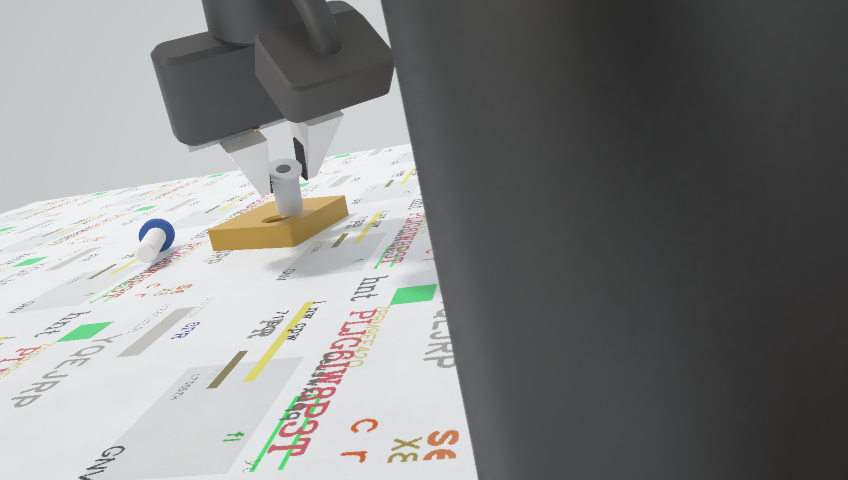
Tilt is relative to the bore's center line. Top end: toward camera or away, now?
toward
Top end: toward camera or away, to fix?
away
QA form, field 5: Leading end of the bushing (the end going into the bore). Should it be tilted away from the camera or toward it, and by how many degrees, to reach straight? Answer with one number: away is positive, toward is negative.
-27.3°
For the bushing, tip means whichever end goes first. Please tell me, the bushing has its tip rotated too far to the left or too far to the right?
Too far to the left.
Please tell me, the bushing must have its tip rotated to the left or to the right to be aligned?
To the right.
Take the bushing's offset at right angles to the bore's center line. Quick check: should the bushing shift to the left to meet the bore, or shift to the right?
It should shift to the left.
